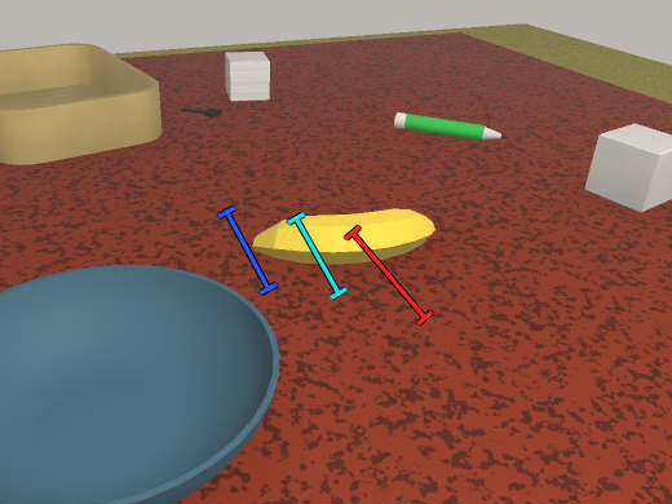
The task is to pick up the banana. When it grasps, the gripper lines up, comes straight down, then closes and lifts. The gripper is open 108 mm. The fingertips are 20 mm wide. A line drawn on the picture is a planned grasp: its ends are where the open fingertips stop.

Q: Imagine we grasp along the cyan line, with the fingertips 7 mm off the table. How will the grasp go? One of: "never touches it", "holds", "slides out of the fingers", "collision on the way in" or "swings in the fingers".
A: holds
